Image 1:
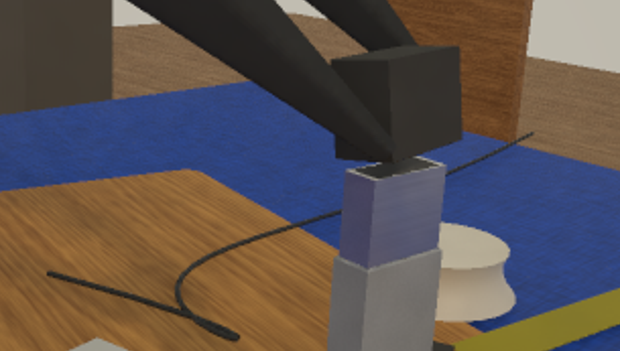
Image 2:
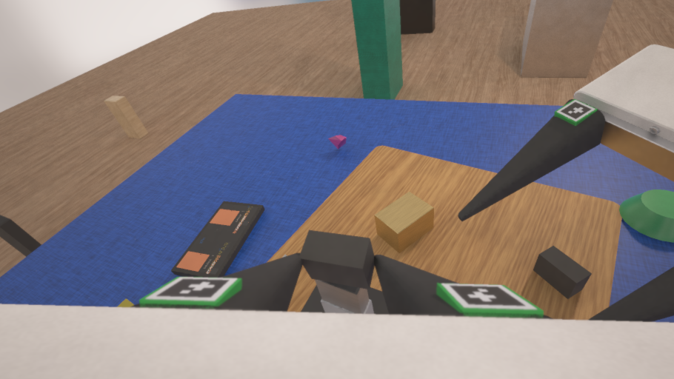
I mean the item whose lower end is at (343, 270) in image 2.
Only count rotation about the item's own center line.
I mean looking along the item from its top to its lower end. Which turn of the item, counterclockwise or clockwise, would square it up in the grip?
counterclockwise
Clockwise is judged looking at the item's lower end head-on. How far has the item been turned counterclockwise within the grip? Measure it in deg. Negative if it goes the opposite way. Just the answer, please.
14
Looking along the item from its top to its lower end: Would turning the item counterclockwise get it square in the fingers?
yes
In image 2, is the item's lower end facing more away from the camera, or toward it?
away
